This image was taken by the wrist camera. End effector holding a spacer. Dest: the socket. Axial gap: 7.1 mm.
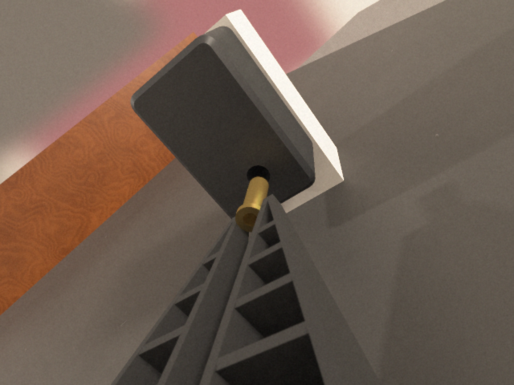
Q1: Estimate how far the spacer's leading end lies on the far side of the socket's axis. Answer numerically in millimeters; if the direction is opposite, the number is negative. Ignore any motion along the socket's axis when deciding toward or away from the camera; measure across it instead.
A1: -0.3
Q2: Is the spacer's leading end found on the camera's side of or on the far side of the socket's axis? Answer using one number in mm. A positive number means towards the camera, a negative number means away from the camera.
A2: 0.3
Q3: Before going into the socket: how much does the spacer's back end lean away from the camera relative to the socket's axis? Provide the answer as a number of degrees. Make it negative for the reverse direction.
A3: 1
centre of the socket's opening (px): (258, 176)
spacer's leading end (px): (258, 185)
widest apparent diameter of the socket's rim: 24 px
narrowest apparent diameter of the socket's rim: 21 px
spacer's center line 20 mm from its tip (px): (250, 219)
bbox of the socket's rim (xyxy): [246, 165, 270, 186]
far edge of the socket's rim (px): (256, 186)
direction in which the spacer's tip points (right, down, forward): [0.13, -0.51, 0.85]
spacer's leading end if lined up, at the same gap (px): (256, 185)
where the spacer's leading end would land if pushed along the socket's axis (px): (260, 175)
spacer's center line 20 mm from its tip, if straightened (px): (251, 218)
